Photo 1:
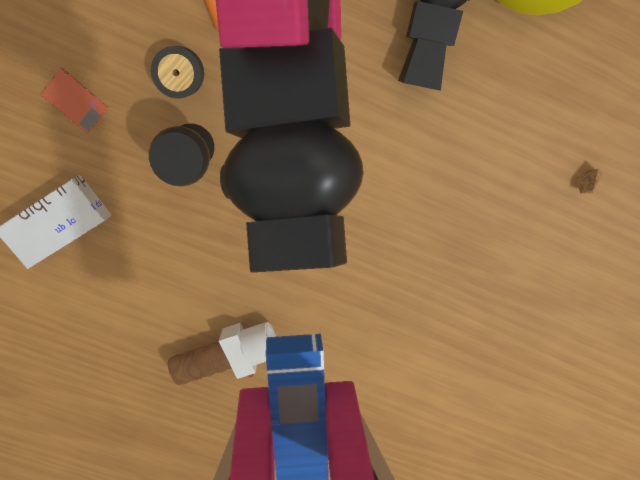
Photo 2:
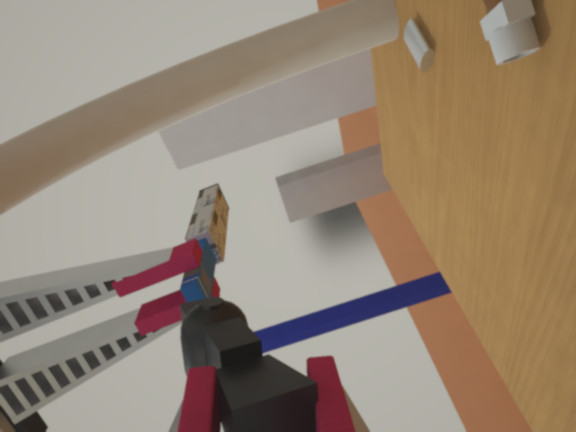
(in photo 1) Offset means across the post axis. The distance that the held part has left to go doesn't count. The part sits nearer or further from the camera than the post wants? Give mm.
Further, 3.3 mm.
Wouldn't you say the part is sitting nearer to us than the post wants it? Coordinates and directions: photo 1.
No
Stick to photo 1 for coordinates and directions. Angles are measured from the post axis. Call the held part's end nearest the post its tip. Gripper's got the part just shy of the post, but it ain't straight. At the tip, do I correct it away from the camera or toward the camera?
Away
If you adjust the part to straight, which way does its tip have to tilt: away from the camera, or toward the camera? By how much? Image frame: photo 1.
Away from the camera, 21 degrees
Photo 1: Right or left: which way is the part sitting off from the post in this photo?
right
